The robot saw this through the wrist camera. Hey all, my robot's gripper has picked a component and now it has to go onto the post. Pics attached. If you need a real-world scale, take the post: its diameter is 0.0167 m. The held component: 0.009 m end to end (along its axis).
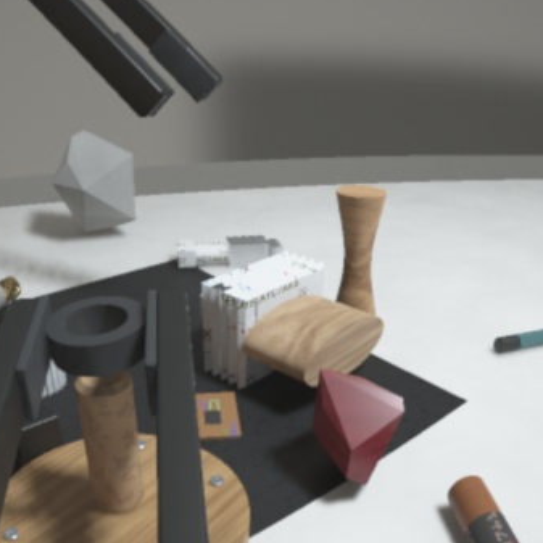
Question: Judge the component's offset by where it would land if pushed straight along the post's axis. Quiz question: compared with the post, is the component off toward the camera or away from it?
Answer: Toward it

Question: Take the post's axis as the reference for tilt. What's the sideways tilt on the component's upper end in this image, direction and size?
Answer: Left, 3°

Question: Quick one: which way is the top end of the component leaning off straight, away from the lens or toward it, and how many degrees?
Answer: Toward the lens, 2°
